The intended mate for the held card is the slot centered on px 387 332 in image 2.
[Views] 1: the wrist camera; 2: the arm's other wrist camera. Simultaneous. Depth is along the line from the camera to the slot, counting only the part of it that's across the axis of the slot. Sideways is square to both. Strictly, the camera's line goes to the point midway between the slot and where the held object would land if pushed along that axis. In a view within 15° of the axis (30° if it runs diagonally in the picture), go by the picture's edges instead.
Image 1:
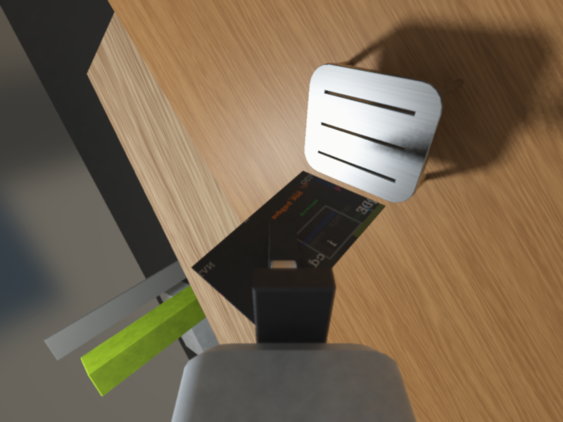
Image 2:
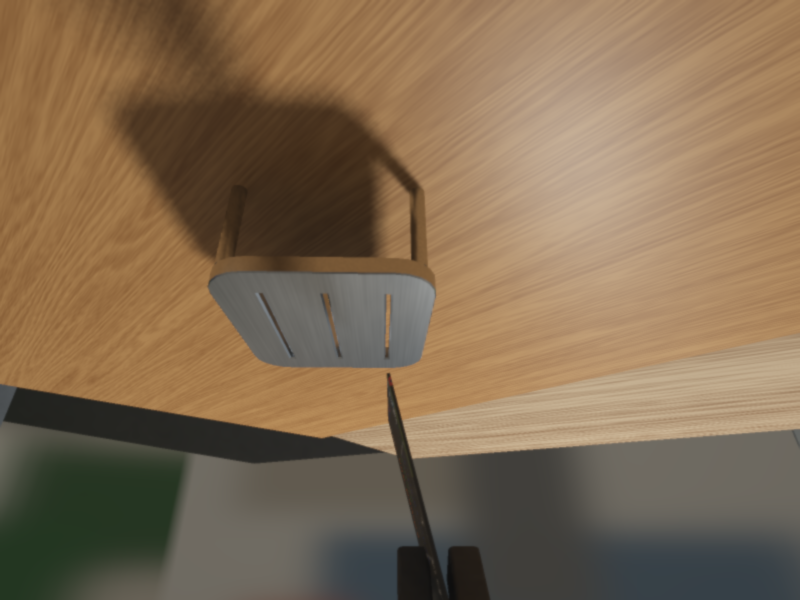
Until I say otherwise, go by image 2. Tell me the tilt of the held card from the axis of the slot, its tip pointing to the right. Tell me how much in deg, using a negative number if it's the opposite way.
-14
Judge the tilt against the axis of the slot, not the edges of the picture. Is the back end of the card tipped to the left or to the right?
right
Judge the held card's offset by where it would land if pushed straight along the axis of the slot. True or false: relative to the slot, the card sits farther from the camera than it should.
False
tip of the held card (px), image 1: (340, 186)
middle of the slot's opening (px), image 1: (353, 165)
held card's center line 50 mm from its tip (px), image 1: (280, 245)
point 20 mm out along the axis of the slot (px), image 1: (335, 176)
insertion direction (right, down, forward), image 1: [0.69, -0.43, 0.59]
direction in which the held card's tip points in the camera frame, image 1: [0.67, -0.61, 0.42]
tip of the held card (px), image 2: (388, 400)
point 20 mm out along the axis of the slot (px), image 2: (387, 386)
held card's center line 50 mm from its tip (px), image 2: (435, 585)
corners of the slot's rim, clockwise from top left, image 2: (386, 296), (391, 296), (388, 358), (385, 358)
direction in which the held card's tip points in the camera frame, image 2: [-0.24, -0.86, 0.44]
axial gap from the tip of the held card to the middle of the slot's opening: 27 mm
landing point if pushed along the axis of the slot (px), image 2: (388, 321)
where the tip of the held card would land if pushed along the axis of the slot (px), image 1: (365, 170)
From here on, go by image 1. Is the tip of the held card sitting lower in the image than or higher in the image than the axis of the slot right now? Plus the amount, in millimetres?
lower, 7 mm
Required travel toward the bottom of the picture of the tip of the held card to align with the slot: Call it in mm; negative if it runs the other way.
-7
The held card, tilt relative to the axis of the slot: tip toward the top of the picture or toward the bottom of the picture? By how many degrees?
up, 9°
